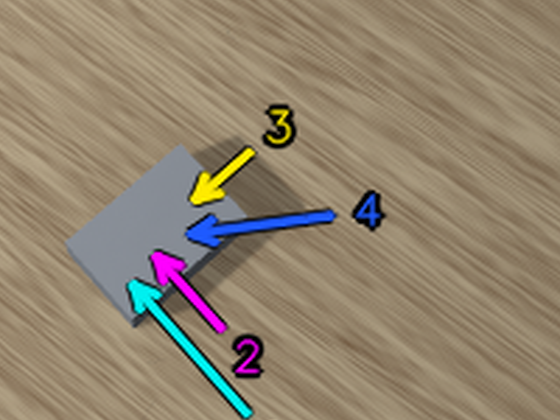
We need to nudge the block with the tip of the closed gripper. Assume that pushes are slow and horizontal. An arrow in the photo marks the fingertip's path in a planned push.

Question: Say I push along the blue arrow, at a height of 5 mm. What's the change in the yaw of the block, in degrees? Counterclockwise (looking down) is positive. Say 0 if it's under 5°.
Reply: 0

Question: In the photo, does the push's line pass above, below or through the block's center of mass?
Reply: Through it

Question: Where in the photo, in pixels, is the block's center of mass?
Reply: (157, 235)
